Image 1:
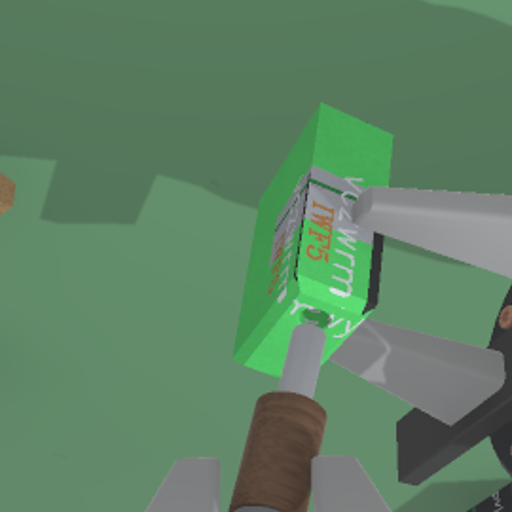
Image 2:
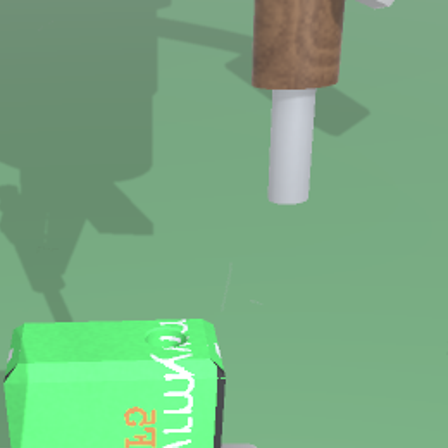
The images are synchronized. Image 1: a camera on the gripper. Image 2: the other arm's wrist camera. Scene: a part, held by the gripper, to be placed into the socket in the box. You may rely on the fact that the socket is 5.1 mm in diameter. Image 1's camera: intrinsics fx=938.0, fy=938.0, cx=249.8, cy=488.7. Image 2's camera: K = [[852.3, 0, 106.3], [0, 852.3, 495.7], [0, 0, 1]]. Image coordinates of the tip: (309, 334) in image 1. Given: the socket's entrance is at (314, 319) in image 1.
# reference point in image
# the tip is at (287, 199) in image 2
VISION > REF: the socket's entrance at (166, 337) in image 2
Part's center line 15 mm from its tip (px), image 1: (287, 427)
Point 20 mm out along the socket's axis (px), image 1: (300, 428)
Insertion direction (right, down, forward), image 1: [0.13, -0.88, 0.45]
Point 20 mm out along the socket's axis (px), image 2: (169, 172)
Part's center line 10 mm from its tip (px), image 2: (293, 108)
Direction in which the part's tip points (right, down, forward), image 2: [0.06, 0.83, 0.55]
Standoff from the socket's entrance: 15 mm
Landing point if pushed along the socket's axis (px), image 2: (276, 311)
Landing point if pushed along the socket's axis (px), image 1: (320, 251)
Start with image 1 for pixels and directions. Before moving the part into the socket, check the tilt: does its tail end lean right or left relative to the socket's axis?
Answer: Left
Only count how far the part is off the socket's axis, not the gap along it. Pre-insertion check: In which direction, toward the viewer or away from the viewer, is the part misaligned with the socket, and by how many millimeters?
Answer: Toward the viewer, 16 mm
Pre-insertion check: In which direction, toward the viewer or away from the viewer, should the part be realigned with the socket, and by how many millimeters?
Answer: Away from the viewer, 16 mm
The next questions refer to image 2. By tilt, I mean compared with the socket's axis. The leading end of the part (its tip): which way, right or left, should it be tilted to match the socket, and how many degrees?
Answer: Left, 2°
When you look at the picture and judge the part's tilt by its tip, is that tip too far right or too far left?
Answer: The tip is too far right.
